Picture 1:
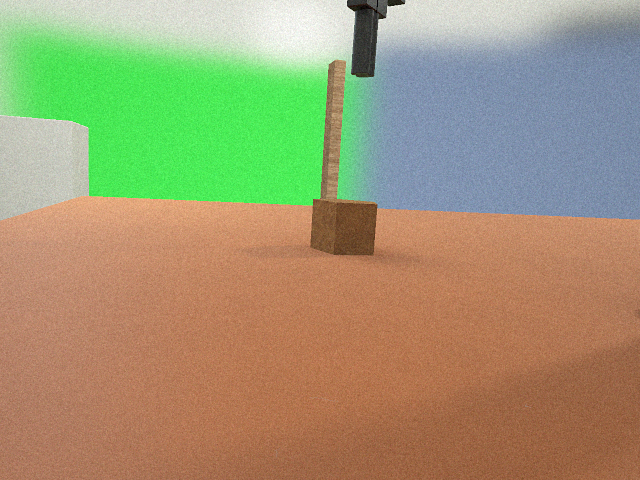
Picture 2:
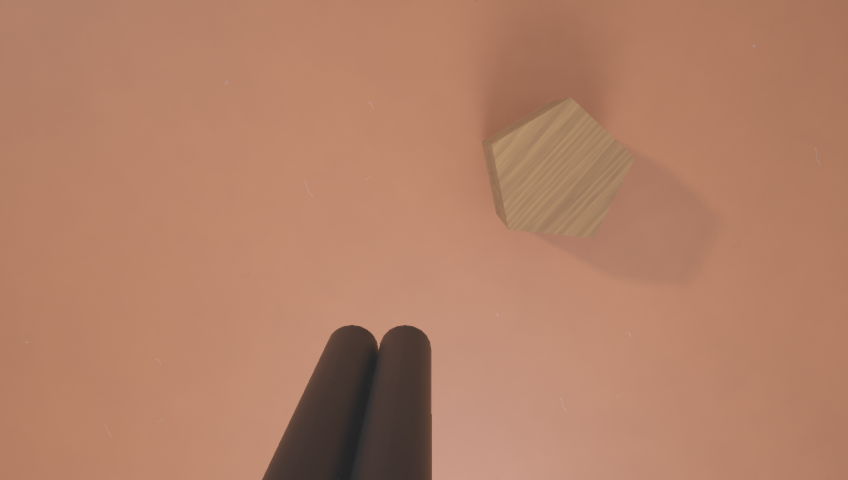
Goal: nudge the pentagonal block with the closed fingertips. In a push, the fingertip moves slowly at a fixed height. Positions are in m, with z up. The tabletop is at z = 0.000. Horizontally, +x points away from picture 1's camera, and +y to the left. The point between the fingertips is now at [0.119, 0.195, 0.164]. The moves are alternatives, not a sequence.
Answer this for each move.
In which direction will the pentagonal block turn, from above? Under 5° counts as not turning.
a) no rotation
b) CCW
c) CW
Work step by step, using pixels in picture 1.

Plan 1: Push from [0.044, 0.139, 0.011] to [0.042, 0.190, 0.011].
Center of mass: [346, 225]
Path: [421, 244] to [363, 240]
Looking along the push, its line passes 0.009 m left of the center of mass.
Pushing on the left turns it clockwise.
Answer: c

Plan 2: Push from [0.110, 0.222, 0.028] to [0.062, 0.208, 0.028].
Center of mass: [346, 225]
Path: [326, 212] to [342, 217]
The line of the push goes through the center of mass.
That leaves almost no lever to turn it.
Answer: a

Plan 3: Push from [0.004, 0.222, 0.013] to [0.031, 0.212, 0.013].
Center of mass: [346, 225]
Path: [326, 241] to [337, 238]
The line of the push goes through the center of mass.
That leaves almost no lever to turn it.
Answer: a

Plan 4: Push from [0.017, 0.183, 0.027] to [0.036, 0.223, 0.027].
Center of mass: [346, 225]
Path: [375, 225] to [326, 219]
Looking along the push, its line passes 0.021 m left of the center of mass.
Pushing on the left turns it clockwise.
Answer: c

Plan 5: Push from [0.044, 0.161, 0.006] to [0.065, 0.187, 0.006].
Center of mass: [346, 225]
Path: [395, 247] to [363, 241]
Looking along the push, its line passes 0.022 m right of the center of mass.
Pushing on the right turns it counterclockwise.
Answer: b

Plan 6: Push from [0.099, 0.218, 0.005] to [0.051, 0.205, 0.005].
Center of mass: [346, 225]
Path: [328, 236] to [345, 244]
The line of the push goes through the center of mass.
That leaves almost no lever to turn it.
Answer: a
